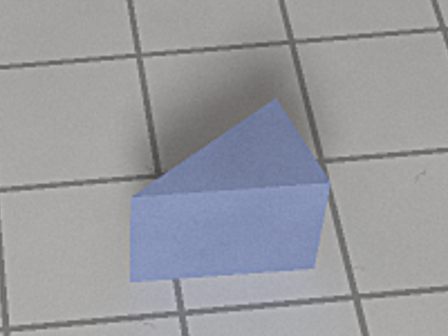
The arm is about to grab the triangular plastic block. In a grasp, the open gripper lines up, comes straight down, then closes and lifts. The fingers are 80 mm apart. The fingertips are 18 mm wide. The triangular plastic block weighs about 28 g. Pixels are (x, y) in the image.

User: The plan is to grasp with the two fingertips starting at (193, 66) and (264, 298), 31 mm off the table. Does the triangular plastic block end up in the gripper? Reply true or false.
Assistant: true
